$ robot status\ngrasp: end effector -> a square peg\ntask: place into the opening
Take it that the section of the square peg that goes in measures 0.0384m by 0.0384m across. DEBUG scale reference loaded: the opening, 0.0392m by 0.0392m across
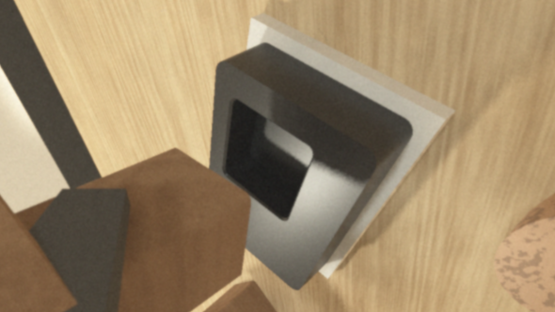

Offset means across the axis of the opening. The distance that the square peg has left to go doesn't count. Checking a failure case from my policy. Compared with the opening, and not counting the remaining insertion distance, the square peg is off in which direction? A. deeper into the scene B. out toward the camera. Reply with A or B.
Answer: B

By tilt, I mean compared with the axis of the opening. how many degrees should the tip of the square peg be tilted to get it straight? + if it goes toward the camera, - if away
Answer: +3°

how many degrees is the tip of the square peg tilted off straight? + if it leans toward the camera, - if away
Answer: -3°

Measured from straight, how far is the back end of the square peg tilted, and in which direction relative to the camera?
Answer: 3°, toward the camera

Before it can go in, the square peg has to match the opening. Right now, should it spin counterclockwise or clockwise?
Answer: clockwise

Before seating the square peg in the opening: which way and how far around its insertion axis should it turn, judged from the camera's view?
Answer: clockwise 9°

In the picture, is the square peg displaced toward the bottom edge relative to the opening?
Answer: Yes

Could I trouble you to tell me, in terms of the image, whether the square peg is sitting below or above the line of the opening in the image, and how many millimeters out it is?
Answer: Below, 4.5 mm

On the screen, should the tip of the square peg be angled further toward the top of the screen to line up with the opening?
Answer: Yes

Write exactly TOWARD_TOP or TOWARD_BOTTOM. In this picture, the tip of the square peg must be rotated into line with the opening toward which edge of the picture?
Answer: TOWARD_TOP
